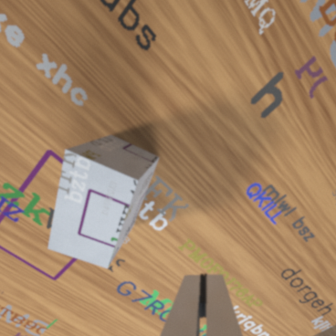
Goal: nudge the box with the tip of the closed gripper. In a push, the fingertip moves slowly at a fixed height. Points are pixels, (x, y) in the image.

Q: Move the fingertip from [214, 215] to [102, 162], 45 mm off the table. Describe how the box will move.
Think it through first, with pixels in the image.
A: In the image, it goes mostly left.
The center of mass is at [109, 198]. Projected to the push's height, it's at [97, 209].
The push's line passes above the center of mass.
Pushing left, above the center of mass, turns it counterclockwise.
Answer: It slides, and turns counterclockwise by about 40° (seen from above).
